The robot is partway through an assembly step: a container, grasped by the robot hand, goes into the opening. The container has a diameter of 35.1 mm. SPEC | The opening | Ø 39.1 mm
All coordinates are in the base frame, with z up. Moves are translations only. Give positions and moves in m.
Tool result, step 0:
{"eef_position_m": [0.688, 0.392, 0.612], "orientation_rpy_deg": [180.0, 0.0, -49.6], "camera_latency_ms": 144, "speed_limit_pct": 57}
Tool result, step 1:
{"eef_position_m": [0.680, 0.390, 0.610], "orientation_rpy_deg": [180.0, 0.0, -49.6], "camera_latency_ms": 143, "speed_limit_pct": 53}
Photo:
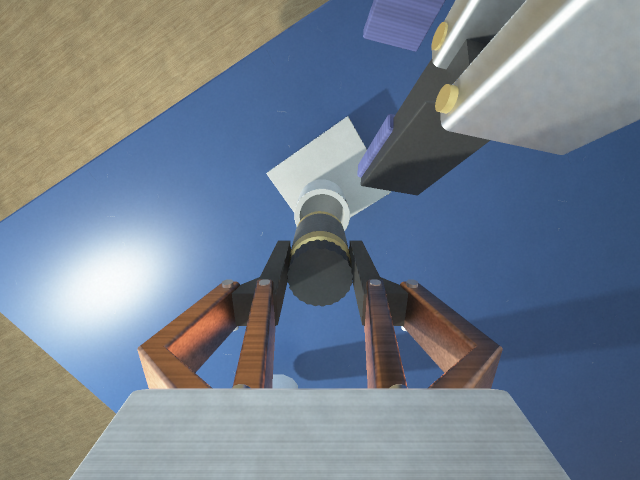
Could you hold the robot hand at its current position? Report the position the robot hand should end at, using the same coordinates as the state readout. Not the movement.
[0.680, 0.390, 0.610]
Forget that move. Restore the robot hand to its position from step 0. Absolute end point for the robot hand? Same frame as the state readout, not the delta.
[0.688, 0.392, 0.612]
